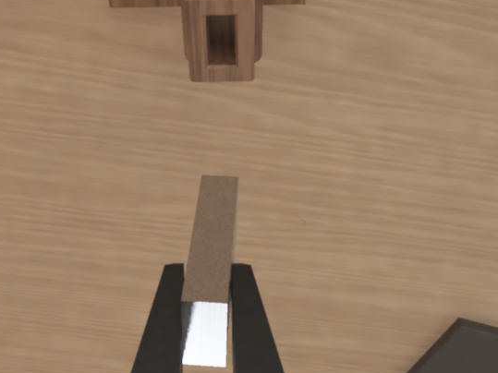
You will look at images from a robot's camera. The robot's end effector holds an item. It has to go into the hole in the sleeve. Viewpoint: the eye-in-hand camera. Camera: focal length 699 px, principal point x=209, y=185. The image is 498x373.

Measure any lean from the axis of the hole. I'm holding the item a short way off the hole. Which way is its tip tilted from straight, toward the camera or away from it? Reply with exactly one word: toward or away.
away
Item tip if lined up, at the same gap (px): x=212, y=203
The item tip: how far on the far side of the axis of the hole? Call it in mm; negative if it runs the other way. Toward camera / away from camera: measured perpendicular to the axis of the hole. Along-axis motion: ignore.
0.3
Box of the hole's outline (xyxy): [205, 16, 235, 66]
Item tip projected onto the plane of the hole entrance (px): x=226, y=44
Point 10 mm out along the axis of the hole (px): x=219, y=66
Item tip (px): x=219, y=205
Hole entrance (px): x=220, y=42
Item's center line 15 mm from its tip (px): x=212, y=265
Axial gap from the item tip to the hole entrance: 53.4 mm
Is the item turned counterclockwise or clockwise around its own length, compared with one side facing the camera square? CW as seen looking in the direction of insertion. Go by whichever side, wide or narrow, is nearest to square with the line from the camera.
Counterclockwise
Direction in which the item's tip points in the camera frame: [0.08, -0.58, 0.81]
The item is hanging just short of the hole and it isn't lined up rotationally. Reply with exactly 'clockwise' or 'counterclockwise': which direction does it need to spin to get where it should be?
counterclockwise
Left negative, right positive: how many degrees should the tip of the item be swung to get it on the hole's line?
-3°
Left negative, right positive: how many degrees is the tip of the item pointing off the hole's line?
3°
